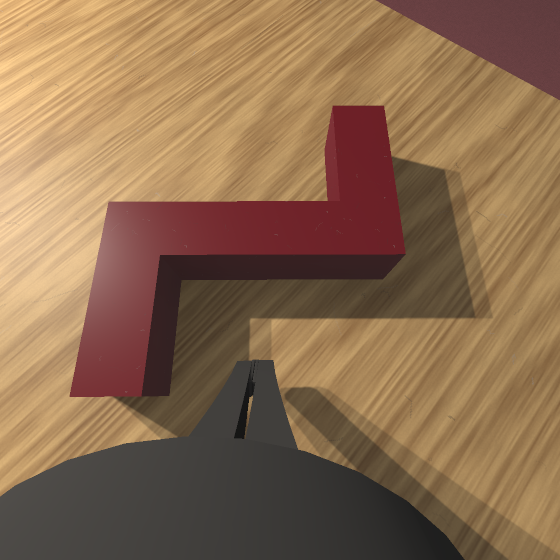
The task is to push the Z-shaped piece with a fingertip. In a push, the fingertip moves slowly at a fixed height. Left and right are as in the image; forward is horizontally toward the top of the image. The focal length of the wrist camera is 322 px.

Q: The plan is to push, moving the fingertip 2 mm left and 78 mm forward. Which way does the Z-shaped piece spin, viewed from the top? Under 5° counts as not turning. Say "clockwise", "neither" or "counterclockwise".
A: neither
